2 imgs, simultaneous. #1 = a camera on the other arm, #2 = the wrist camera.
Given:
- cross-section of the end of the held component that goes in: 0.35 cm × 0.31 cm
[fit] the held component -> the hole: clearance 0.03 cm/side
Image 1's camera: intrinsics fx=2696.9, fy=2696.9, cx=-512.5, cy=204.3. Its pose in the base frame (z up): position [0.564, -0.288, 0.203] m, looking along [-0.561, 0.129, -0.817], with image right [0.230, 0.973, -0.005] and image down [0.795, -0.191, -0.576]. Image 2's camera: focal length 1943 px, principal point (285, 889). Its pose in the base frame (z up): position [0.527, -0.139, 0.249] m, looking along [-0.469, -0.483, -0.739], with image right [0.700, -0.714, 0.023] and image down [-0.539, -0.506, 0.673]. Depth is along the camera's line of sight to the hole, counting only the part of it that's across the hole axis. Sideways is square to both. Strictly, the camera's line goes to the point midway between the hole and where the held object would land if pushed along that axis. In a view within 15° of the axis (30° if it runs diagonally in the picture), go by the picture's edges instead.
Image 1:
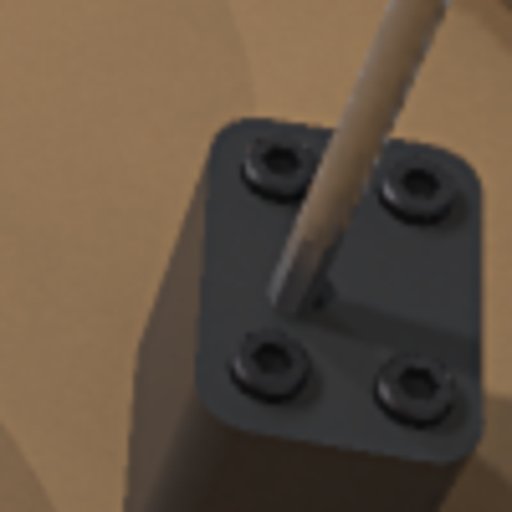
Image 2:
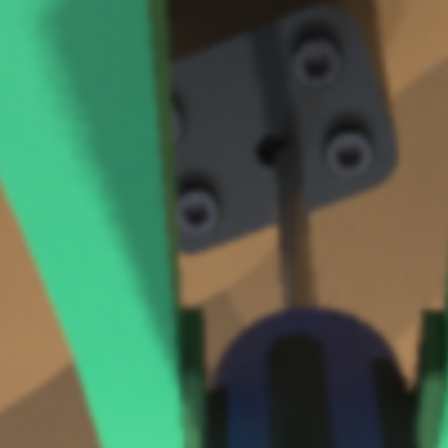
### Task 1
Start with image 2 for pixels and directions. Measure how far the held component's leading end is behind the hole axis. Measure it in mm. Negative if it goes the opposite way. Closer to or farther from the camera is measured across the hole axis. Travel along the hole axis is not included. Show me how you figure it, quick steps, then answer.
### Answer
Image 2: tip at (288, 160), hole at (272, 151)
Image 1: tip at (289, 299), hole at (310, 289)
Let g be the gap along the axis, d the offset away from image 2's camera, and s the offset to the right in image 2
s ≈ 1.8 mm
In image 2 it looks 1.0 mm out along the axis: 0.37 g + 0.93 d - 0.01 s = 1.0
In image 1 it looks -1.3 mm out along the axis: 0.6 g + 0.01 d - 0.8 s = -1.3
Solving: g = 0.2 mm, d = 1.0 mm
=> 1.0

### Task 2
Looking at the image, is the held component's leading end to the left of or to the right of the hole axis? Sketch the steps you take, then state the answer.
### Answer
Tip at (288, 160), hole at (272, 151)
Gap along the axis ≈ 0.2 mm
Pushed straight in, it lands at (288, 159)
Its miss has a component of 15.8 px to the right
Scale that way ≈ 8.84 px/mm
Offset = 15.8 / 8.84 = 1.8 mm
=> right

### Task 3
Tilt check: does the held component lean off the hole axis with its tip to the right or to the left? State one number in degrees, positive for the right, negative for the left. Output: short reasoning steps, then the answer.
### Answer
Tip at (288, 160)
50 mm back along its center line: (305, 369)
If it were straight, that would be at (301, 370)
The difference has a component of 4.6 px to the right
At about 10.61 px/mm, that's 4.6 / 10.61 = 0.4 mm
Its rear end leans asin(0.4 / 50) = 0° that way
=> 0

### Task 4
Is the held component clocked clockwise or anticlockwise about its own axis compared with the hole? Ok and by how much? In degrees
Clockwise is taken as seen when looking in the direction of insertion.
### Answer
Unclear from this view: probably between 28° clockwise and 5° anticlockwise. A closer look or another angle would help.

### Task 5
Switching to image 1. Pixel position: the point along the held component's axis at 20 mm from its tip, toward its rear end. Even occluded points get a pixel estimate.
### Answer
(357, 145)

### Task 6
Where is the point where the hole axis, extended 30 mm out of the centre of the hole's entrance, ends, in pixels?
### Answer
(418, 44)

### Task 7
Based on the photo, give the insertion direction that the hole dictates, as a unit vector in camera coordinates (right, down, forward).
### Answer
[0.01, 0.58, 0.82]

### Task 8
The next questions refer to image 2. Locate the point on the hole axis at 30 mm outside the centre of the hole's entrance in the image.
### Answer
(277, 267)

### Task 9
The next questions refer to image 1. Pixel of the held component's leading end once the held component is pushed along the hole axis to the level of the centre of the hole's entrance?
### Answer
(289, 300)

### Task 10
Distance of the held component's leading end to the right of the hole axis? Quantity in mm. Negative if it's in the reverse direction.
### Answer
-1.1

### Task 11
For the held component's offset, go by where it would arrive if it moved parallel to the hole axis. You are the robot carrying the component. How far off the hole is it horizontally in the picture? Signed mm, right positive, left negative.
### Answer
-1.1 mm
